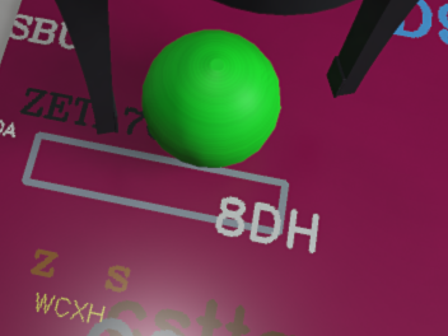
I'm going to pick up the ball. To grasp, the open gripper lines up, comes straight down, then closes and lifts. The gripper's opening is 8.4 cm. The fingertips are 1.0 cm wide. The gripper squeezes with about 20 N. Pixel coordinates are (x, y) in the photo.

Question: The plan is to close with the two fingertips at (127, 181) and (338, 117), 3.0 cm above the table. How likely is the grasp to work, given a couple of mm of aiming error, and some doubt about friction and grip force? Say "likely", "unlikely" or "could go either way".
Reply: could go either way
